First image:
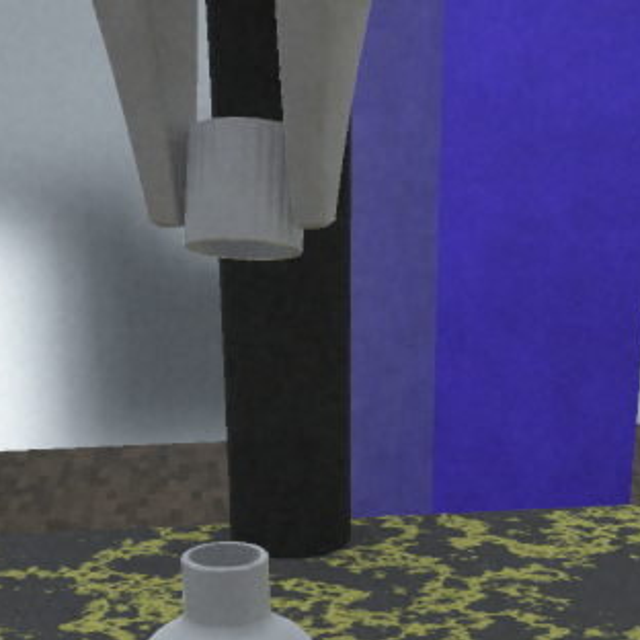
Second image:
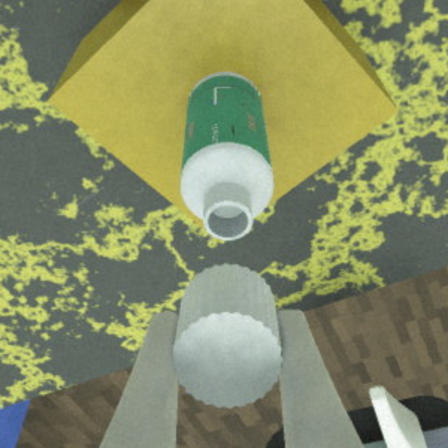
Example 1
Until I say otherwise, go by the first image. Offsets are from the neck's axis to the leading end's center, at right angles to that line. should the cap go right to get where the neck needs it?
no

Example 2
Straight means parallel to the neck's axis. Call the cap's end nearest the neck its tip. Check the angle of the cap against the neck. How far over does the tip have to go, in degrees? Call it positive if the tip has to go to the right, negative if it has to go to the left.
+5°

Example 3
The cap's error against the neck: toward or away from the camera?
Away

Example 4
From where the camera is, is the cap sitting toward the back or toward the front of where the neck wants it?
back

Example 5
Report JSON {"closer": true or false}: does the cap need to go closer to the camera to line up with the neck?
{"closer": true}

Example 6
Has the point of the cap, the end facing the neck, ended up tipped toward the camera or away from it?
Toward the camera
